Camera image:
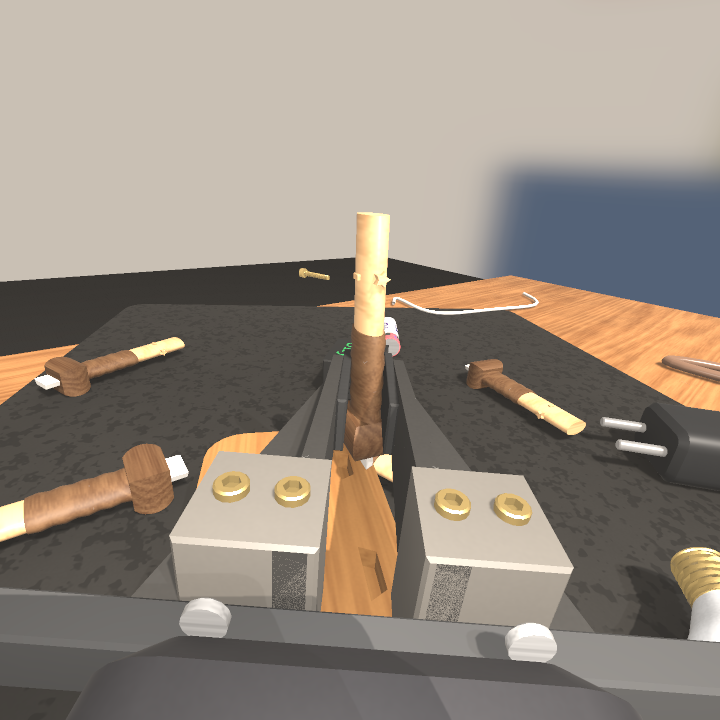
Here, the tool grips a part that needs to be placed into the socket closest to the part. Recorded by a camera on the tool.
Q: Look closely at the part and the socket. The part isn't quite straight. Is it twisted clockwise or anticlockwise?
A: anticlockwise

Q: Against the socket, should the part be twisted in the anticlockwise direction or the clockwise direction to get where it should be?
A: clockwise

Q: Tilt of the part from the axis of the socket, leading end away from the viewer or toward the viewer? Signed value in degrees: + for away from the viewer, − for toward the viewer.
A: +1

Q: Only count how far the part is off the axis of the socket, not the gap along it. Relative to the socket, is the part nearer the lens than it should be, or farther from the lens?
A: Farther

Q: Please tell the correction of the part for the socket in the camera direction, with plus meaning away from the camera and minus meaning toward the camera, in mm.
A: -3.6 mm

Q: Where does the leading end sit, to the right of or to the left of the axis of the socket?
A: Right

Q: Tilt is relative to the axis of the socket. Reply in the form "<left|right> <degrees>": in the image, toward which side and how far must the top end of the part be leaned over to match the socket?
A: right 2
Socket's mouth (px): [344, 464]
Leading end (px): [363, 458]
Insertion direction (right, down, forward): [-0.07, 0.92, 0.39]
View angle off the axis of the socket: 52°
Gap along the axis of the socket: 0.2 mm
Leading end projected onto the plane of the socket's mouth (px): [363, 458]
